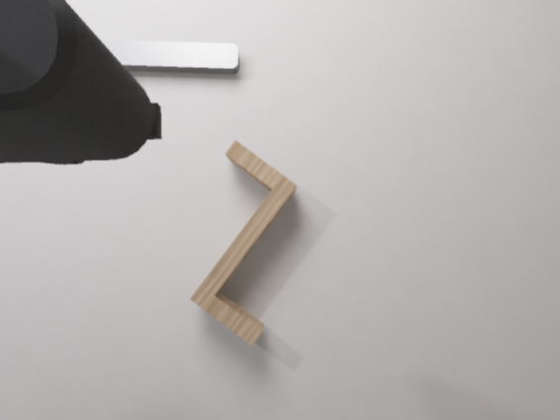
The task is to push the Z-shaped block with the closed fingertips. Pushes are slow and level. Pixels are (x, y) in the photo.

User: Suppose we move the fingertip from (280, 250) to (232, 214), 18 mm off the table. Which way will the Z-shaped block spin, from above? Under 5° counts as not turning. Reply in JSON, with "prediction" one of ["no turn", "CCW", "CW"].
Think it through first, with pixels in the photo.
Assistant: In the photo, it goes mostly left.
The center of mass is at (245, 242).
The push's line passes above the center of mass.
Pushing left, above the center of mass, turns it counterclockwise.
Answer: {"prediction": "CCW"}
